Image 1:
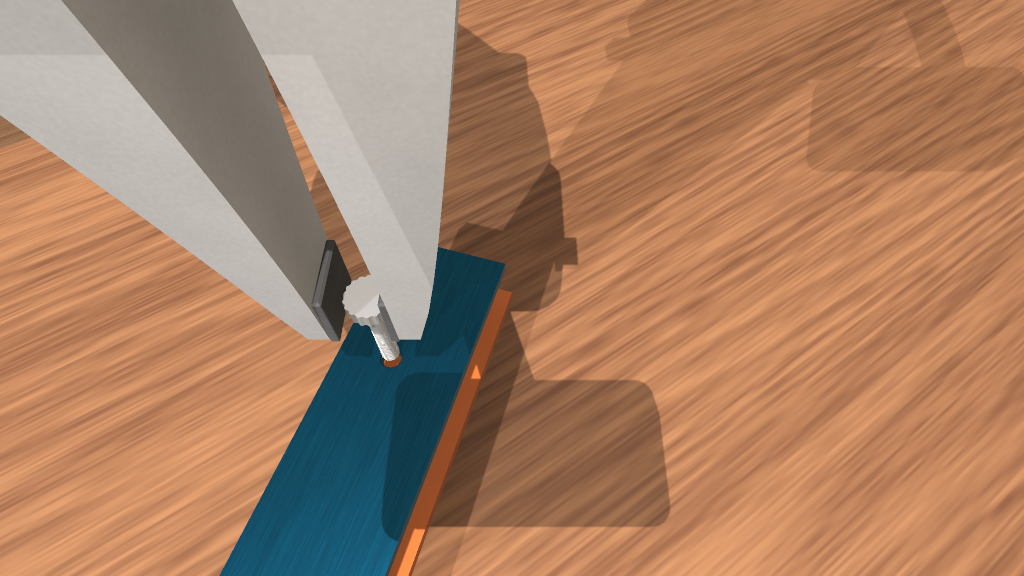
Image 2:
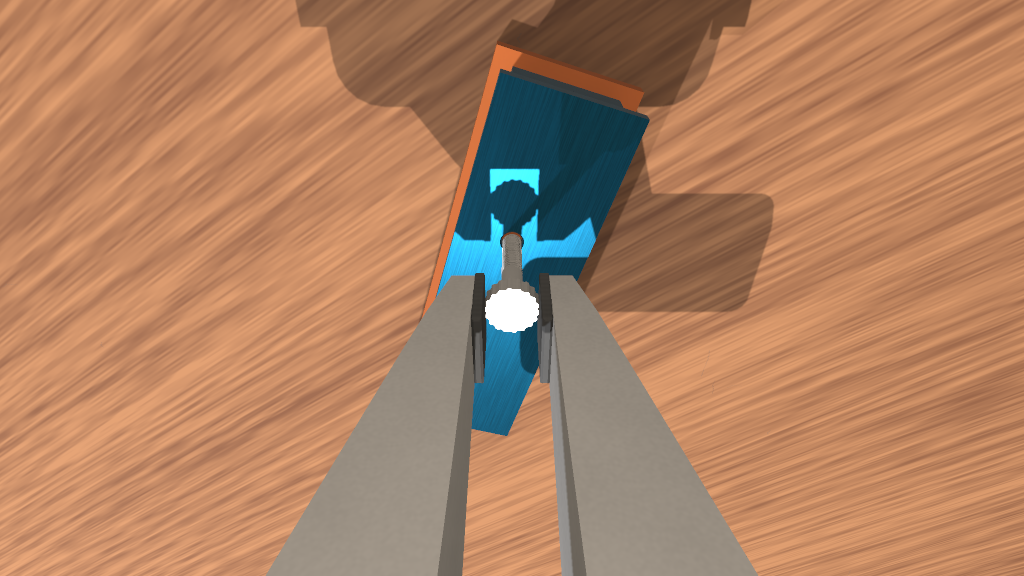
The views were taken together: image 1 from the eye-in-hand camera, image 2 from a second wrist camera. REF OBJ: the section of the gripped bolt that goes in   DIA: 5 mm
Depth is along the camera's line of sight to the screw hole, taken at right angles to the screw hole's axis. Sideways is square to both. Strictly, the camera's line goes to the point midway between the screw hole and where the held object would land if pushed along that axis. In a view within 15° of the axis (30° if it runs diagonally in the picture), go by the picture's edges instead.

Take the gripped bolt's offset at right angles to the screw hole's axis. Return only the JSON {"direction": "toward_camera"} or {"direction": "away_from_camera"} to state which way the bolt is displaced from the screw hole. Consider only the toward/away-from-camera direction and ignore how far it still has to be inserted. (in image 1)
{"direction": "away_from_camera"}

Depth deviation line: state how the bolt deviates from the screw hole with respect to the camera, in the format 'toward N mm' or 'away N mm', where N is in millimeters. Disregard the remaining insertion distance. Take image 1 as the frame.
away 1 mm

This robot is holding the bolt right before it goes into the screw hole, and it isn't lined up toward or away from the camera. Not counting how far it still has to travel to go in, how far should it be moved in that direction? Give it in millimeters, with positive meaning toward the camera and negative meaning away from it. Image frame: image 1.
+1 mm
